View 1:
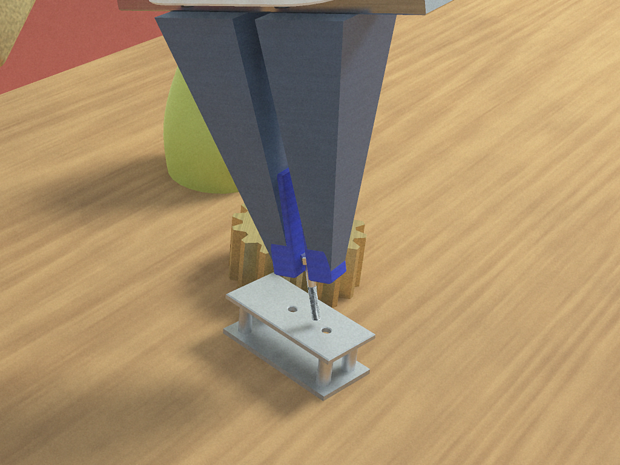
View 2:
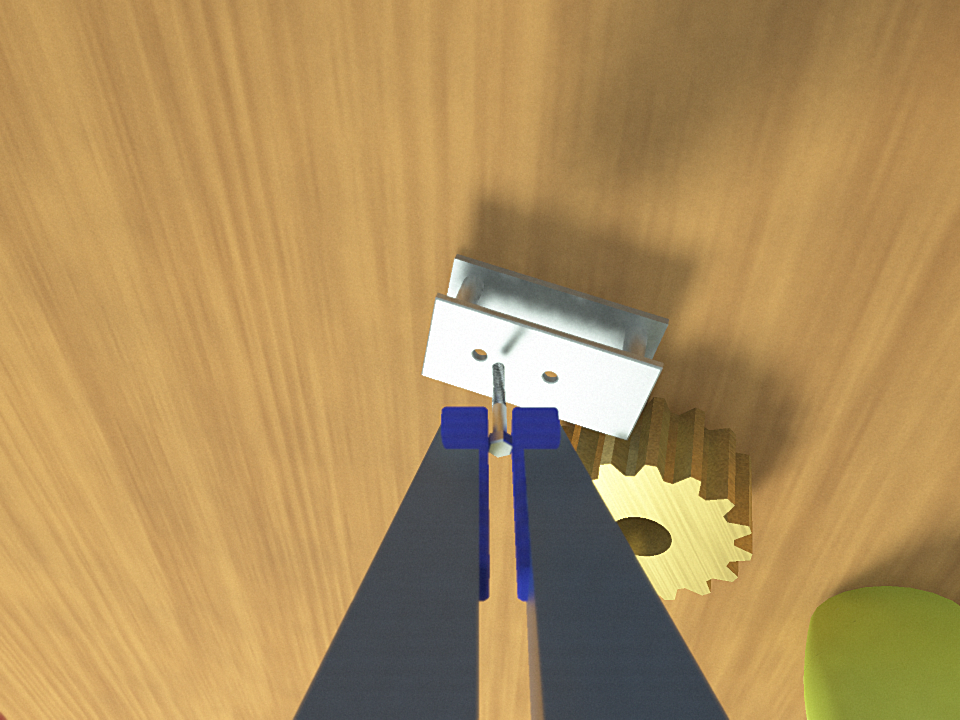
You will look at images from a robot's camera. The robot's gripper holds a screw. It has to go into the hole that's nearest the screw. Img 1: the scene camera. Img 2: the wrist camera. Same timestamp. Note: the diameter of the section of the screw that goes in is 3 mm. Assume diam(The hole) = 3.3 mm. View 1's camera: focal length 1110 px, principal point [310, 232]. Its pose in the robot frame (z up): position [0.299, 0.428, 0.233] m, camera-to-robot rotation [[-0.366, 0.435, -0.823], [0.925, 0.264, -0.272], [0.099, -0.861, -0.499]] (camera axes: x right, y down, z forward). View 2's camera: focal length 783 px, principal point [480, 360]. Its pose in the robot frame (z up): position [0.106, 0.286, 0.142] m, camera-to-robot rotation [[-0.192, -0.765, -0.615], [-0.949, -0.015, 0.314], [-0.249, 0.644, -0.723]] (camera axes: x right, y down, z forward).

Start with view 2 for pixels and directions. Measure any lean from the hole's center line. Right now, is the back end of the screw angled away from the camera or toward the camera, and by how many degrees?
Toward the camera, 4 degrees
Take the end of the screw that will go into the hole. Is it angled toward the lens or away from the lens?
Away from the lens
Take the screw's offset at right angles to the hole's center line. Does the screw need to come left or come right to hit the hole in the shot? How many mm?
Left, 5 mm
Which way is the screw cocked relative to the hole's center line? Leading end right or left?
left
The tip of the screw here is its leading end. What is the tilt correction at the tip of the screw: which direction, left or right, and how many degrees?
Right, 14°
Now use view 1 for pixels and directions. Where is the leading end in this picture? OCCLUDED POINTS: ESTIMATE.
[316, 319]
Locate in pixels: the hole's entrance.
[326, 330]
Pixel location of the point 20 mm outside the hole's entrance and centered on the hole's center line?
[332, 280]
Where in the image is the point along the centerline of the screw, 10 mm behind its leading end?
[312, 292]
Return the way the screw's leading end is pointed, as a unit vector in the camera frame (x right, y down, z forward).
[0.12, 0.92, 0.38]
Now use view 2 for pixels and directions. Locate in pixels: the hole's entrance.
[479, 355]
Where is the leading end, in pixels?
[498, 366]
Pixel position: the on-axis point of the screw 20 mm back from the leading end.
[499, 433]
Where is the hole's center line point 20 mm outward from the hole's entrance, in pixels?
[454, 418]
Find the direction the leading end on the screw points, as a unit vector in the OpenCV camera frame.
[0.00, -0.66, 0.75]
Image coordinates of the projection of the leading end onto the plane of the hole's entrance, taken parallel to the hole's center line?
[500, 360]
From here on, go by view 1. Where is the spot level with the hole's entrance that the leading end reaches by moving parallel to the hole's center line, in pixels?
[315, 324]
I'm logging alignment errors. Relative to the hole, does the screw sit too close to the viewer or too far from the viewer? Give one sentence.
It sits too far from the viewer.
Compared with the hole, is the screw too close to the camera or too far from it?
Too far
